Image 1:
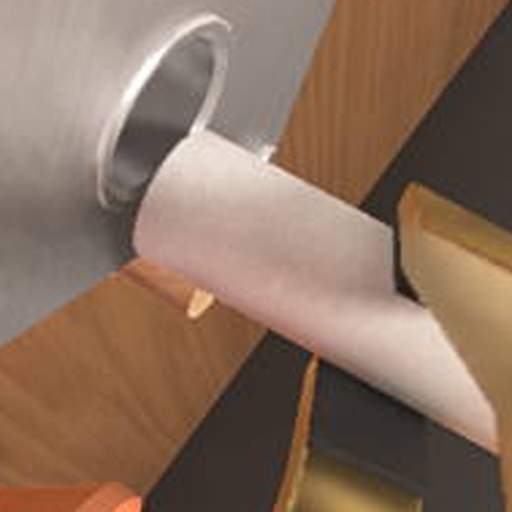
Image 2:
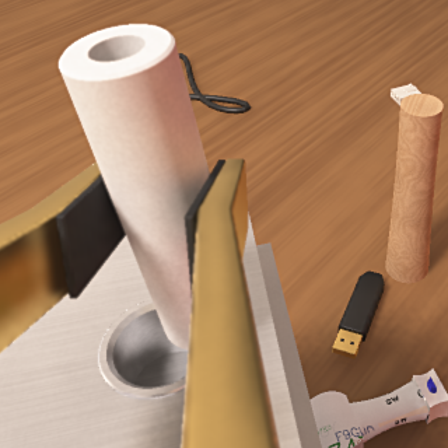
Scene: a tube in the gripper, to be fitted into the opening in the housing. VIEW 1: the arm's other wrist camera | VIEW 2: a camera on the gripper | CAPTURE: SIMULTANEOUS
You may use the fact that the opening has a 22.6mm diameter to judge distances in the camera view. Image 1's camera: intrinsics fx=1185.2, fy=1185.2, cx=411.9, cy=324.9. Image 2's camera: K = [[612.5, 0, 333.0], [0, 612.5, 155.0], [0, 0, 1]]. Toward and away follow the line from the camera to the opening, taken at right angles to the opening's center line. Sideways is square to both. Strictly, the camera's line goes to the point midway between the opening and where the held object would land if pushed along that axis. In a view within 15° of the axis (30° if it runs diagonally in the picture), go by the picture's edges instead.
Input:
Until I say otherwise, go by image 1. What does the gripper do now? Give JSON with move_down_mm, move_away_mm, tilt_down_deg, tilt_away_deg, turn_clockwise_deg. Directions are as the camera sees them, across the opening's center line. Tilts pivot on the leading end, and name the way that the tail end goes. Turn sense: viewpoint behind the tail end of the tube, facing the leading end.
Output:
{"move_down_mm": -8.2, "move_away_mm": -8.0, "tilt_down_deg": 4, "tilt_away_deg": 1, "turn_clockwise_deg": 0}
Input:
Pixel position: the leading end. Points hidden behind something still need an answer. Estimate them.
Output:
(176, 194)
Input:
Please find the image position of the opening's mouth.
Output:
(170, 118)
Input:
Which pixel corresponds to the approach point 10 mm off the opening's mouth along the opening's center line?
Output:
(233, 157)
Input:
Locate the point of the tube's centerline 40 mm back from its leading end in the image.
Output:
(430, 332)
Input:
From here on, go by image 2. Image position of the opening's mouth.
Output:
(160, 341)
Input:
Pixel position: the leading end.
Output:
(204, 315)
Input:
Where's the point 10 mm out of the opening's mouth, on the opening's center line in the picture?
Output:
(152, 315)
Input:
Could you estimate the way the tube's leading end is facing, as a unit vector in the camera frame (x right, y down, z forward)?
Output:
[0.08, 0.79, 0.61]
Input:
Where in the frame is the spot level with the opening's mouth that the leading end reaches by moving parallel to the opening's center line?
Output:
(206, 324)
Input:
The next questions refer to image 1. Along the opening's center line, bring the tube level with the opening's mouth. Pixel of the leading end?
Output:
(157, 182)
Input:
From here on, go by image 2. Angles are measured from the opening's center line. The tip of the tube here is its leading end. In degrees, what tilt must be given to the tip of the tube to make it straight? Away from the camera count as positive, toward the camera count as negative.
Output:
+1.7°
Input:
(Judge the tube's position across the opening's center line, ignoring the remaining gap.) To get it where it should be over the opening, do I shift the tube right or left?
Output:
left
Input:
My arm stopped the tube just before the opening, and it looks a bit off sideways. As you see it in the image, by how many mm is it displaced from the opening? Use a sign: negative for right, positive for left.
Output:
-11.5 mm
